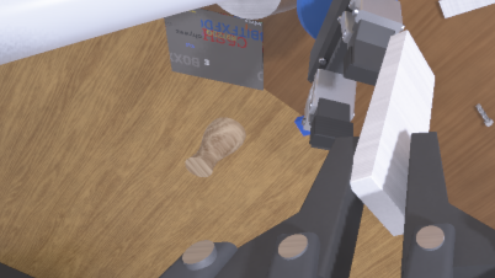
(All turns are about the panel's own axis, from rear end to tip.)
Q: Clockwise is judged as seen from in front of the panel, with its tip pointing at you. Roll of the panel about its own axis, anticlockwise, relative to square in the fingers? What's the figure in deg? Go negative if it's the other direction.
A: -22.1
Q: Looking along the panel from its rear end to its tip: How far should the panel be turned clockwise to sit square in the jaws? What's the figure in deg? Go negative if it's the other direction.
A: 22.1
